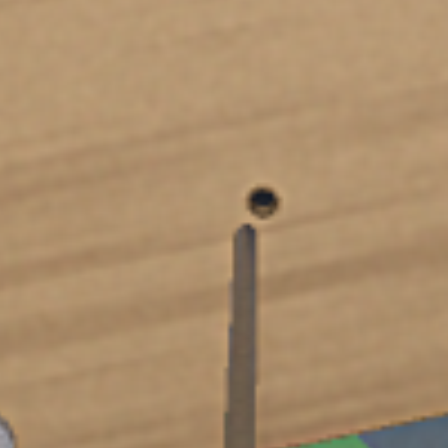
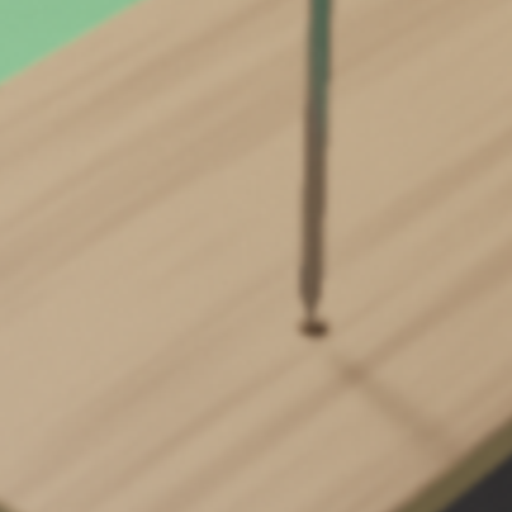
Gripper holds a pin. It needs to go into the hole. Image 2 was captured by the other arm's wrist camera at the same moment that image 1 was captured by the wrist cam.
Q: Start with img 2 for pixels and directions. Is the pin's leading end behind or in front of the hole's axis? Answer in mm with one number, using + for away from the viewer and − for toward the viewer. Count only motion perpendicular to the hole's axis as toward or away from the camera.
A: -1.5
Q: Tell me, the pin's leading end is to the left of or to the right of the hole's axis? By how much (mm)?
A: 0.4 mm left
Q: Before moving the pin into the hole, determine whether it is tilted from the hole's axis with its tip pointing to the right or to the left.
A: left
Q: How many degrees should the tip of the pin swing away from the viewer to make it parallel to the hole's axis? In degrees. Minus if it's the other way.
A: -1
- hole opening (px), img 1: (262, 205)
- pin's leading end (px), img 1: (246, 224)
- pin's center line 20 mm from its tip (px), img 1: (243, 326)
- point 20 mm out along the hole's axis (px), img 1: (255, 294)
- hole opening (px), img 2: (315, 326)
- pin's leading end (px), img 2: (310, 321)
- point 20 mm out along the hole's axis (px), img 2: (312, 122)
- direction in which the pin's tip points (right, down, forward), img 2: [-0.02, 0.75, 0.66]
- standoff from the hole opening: 1.7 mm
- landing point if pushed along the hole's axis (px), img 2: (310, 338)
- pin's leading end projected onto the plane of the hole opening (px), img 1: (247, 217)
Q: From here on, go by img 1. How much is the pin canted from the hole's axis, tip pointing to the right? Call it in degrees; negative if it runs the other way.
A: -2
